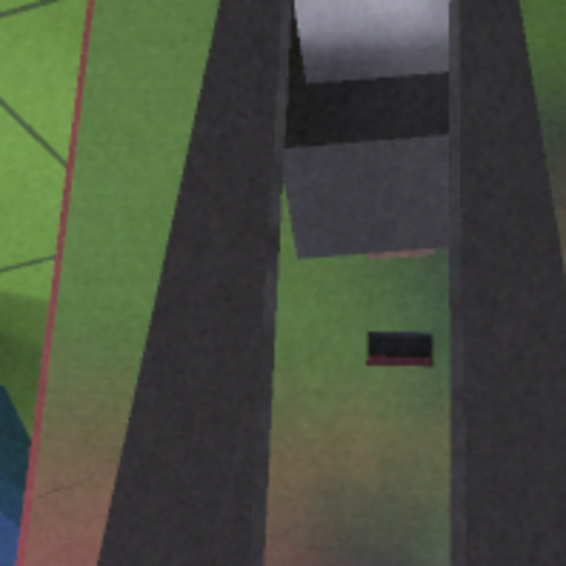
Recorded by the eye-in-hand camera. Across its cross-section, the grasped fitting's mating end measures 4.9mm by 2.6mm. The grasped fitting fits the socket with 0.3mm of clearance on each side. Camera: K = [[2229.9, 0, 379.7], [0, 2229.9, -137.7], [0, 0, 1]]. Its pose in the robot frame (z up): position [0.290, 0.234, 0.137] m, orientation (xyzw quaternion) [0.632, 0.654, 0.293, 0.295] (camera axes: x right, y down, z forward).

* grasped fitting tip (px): (400,243)
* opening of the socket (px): (399,348)
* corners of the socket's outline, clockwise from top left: (367,331), (432,332), (432,366), (366,365)
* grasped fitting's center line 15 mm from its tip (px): (388,130)
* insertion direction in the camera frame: [-0.02, 0.65, 0.76]
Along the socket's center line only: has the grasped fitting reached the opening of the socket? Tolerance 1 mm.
no
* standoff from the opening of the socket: 26 mm
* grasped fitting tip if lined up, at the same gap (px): (407,185)
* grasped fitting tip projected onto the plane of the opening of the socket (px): (393,403)
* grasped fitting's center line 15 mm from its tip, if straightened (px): (405,131)
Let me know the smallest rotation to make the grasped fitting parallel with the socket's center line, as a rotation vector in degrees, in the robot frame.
[0, 0, -5]
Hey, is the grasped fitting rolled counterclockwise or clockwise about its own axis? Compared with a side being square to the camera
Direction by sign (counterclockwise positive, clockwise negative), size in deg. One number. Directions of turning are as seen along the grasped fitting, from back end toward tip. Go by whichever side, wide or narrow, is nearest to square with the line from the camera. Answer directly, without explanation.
-2
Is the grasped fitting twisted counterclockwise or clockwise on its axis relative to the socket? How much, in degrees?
4 degrees counterclockwise
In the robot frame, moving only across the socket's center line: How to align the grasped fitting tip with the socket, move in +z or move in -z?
-z
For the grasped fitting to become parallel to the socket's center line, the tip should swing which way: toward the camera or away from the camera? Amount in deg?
0 degrees
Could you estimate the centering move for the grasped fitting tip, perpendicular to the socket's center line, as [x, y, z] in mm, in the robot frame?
[0.0, 0.5, -5.1]
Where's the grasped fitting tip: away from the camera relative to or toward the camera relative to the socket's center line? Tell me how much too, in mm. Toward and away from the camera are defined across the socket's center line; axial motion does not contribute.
5 mm toward
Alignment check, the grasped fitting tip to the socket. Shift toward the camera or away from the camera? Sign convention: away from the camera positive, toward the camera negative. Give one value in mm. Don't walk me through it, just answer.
+5
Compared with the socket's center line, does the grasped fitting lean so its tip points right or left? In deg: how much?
5 degrees right
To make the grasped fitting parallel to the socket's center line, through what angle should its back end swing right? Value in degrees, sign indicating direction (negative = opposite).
+5
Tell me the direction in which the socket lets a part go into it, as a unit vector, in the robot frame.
[1.00, 0.01, 0.00]
